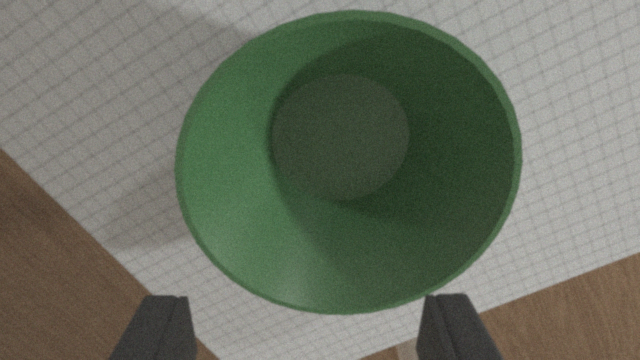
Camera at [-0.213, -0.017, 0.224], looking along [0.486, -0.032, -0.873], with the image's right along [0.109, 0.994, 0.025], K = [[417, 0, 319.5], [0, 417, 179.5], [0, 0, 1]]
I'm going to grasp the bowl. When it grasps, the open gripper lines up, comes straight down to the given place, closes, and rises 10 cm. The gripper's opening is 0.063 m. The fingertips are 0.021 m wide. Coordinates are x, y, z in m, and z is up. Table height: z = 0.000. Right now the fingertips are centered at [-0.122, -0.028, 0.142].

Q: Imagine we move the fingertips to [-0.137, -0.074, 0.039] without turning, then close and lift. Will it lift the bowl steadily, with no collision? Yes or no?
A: No

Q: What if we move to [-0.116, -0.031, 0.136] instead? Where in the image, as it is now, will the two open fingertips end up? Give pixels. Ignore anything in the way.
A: [195, 323] and [406, 321]

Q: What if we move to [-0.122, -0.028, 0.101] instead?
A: [220, 235] and [393, 235]

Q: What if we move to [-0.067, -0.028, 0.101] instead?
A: [249, 340] and [396, 338]

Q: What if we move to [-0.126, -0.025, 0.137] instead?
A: [206, 299] and [427, 297]
